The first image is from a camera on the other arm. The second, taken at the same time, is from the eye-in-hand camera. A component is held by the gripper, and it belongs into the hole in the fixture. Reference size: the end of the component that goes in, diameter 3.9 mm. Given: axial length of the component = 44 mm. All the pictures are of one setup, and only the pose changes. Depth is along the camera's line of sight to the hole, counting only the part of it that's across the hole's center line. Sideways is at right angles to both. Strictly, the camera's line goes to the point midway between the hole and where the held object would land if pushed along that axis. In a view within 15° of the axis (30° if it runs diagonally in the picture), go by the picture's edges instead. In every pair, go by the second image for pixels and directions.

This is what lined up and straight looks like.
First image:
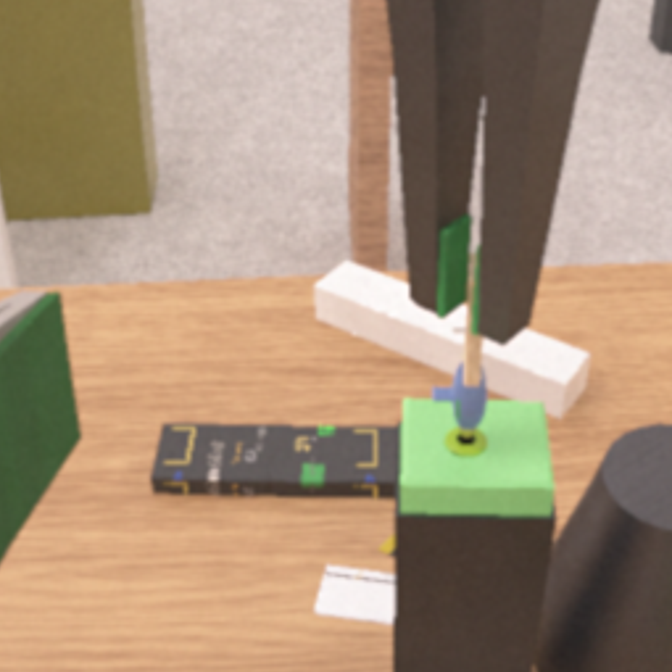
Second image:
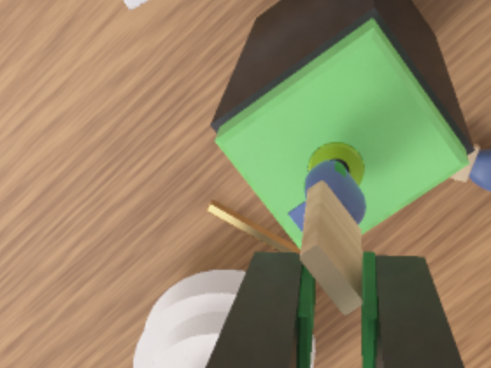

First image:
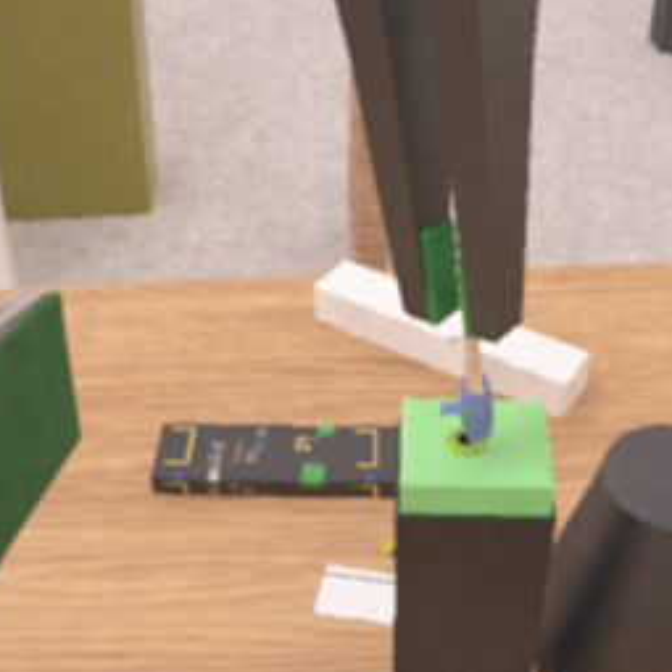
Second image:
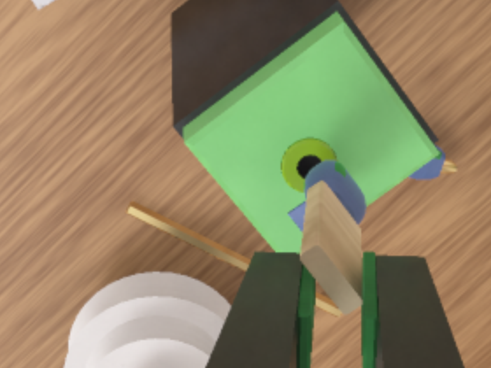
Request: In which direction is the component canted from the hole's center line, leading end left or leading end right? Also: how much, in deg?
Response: right, 8°

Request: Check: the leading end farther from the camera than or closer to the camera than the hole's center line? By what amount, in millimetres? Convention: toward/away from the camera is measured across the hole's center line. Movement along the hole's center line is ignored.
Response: farther, 3 mm

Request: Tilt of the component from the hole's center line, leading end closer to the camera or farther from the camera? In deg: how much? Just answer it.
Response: farther, 4°
